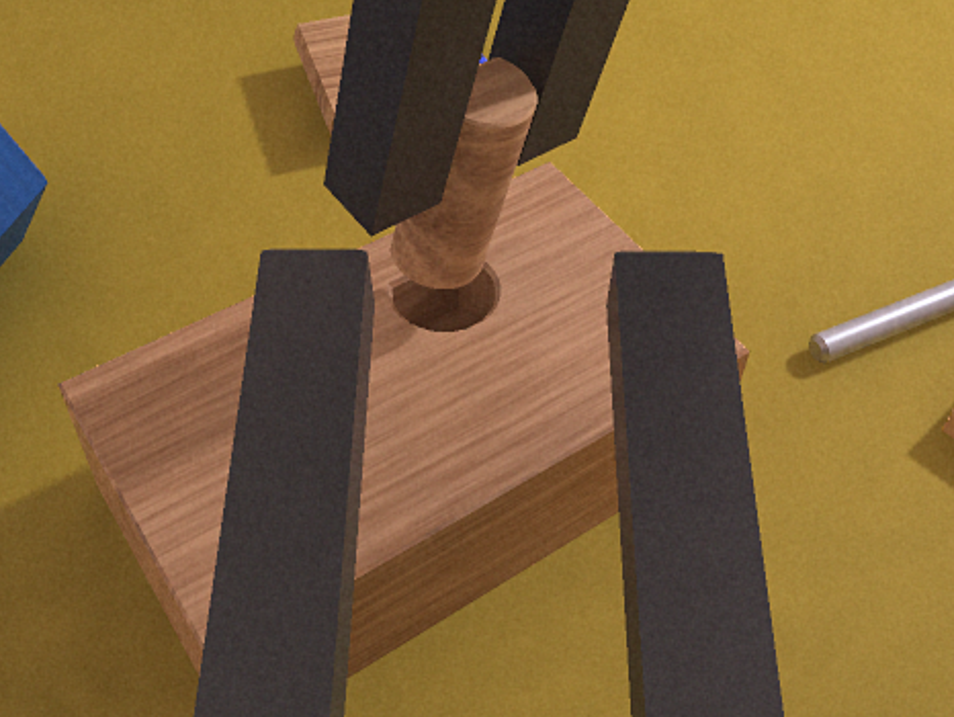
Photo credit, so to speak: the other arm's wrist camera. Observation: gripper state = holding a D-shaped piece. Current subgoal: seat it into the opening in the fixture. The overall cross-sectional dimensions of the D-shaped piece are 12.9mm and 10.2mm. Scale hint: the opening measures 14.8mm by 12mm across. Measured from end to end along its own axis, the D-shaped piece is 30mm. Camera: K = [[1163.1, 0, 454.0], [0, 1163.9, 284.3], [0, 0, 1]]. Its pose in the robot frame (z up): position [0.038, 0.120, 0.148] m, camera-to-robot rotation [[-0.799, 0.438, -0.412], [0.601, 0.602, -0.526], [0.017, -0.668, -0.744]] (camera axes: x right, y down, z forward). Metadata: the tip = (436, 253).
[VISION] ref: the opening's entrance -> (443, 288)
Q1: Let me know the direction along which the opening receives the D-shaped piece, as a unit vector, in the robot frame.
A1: [0.00, 0.00, -1.00]

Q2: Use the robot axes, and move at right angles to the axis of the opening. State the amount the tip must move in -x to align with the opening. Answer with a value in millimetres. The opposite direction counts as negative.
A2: 1

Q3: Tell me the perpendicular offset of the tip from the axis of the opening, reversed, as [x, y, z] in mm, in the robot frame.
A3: [-1.3, 0.0, 0.0]

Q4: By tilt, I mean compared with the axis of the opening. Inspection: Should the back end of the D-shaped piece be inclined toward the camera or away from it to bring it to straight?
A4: The back end should be inclined 2° away from the camera.

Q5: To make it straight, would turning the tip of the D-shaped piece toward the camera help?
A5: Yes

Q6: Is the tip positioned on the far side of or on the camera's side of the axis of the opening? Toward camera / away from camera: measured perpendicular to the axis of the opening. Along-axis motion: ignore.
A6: camera's side

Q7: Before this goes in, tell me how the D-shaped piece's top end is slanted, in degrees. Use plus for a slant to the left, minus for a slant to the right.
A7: -10°

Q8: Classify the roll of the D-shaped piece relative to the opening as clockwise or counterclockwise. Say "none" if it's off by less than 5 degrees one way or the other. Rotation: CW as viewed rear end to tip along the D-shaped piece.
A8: counterclockwise

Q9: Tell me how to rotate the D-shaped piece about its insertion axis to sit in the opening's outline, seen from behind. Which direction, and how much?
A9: Clockwise, 7 degrees

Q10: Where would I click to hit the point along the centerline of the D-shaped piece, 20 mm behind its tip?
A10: (466, 148)

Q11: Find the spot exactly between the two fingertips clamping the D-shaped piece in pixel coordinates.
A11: (455, 165)

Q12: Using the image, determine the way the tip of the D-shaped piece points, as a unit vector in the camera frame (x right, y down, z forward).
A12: [-0.20, 0.62, 0.76]

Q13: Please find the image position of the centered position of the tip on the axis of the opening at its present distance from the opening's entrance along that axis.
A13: (444, 249)

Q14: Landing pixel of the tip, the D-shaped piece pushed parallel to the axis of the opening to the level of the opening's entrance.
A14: (436, 292)

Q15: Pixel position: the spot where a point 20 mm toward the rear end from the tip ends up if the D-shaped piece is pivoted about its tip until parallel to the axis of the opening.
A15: (437, 141)

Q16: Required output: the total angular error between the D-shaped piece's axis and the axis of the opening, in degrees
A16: 11
